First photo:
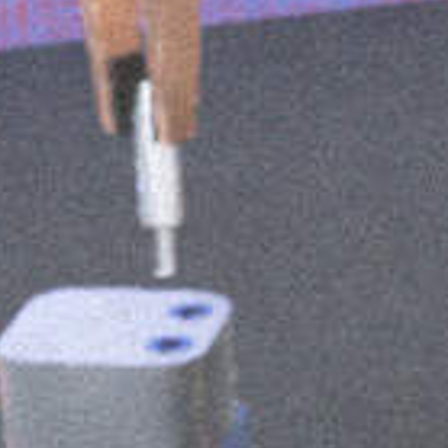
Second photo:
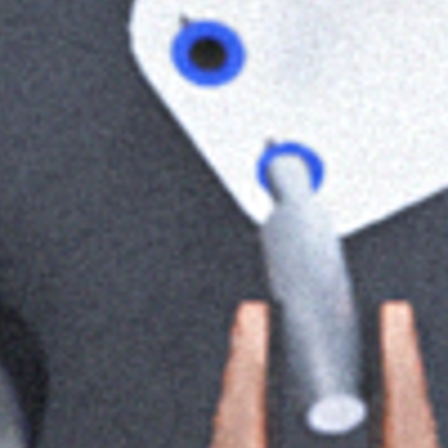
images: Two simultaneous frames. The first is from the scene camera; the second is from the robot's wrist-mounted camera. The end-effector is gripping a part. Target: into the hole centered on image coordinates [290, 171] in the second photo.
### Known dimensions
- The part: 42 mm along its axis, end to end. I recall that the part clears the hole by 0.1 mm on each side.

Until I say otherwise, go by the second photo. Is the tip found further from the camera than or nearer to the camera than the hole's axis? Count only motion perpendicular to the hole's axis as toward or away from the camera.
nearer
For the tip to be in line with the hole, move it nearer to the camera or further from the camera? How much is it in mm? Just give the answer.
further, 7.6 mm
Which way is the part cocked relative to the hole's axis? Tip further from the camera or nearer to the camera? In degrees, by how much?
nearer, 9.4°
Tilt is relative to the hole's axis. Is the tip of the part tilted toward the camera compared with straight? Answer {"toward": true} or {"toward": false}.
{"toward": true}
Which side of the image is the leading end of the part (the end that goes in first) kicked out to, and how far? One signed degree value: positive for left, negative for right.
9.8°
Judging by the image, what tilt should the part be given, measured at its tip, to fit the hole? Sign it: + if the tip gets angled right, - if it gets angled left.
9.8°
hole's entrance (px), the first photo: (190, 311)
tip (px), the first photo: (166, 274)
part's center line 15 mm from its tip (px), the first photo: (161, 205)
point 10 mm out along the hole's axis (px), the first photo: (188, 268)
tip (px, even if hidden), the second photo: (284, 167)
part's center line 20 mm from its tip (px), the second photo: (307, 276)
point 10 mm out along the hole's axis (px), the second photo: (288, 211)
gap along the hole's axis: 11.0 mm
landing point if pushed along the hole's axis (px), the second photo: (286, 124)
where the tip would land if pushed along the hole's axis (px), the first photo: (169, 321)
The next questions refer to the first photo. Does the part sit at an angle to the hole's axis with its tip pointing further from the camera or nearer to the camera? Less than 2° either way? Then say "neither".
nearer
